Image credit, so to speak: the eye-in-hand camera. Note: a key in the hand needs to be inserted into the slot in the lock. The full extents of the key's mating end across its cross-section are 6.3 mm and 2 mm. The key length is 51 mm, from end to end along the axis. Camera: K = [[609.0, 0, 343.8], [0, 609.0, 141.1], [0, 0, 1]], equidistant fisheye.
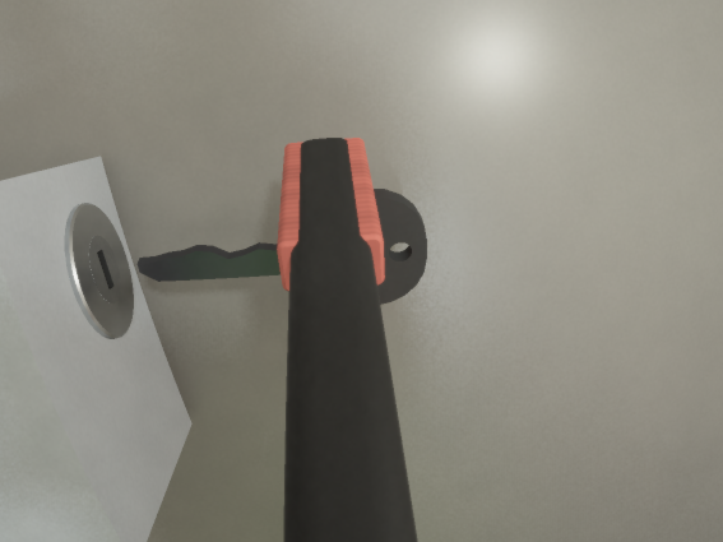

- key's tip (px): (139, 265)
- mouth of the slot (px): (105, 269)
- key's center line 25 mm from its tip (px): (276, 257)
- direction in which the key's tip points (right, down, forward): [-1.00, 0.08, -0.02]
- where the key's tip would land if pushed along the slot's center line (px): (114, 271)

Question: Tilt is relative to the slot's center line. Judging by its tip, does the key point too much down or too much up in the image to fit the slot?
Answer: up

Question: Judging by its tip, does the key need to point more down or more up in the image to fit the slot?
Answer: down

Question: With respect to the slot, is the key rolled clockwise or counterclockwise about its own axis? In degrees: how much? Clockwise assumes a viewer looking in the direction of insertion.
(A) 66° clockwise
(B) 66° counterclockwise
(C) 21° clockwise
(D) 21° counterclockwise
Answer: D

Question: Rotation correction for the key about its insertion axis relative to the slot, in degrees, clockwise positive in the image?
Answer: +21

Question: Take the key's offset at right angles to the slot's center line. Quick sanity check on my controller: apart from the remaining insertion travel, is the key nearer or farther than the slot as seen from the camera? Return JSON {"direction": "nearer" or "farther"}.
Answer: {"direction": "farther"}

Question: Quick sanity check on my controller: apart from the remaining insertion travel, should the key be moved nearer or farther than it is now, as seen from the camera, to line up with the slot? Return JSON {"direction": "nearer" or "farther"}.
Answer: {"direction": "nearer"}
